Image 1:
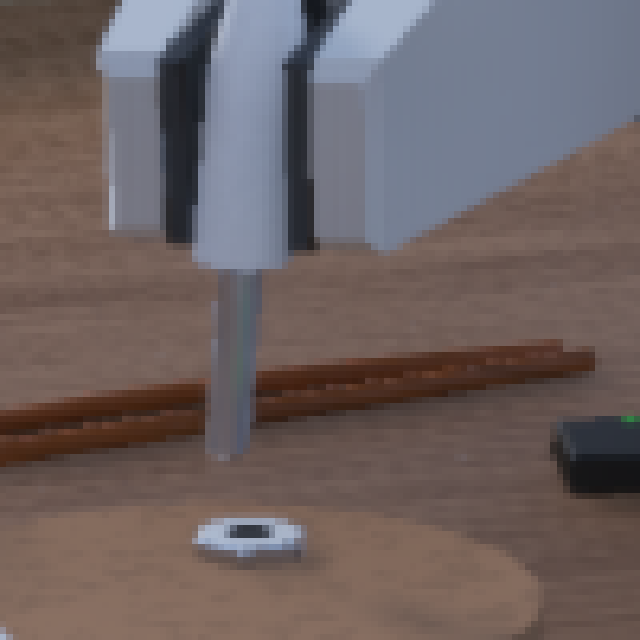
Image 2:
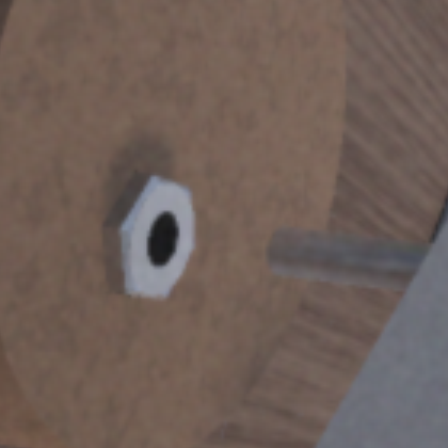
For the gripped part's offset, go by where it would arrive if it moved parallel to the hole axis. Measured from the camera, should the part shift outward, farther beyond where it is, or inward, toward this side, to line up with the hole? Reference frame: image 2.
Inward
